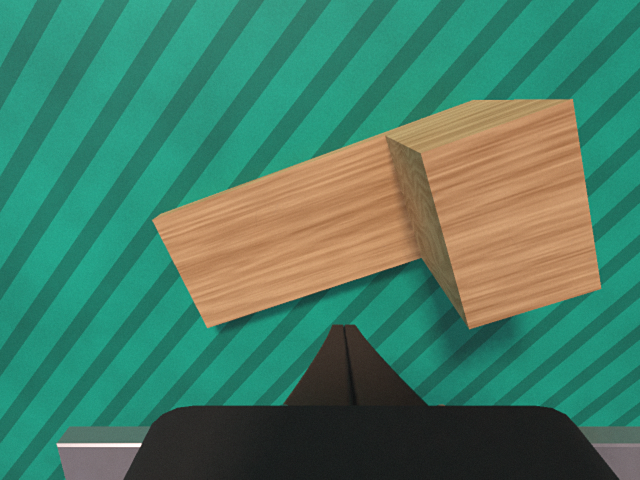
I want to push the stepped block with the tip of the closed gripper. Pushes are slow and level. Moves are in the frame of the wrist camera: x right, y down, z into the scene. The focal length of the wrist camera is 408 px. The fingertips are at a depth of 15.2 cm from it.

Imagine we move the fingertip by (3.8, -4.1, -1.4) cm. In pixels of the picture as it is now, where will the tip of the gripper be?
(457, 222)

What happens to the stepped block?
It slides, and turns counterclockwise by about 20° (seen from above).
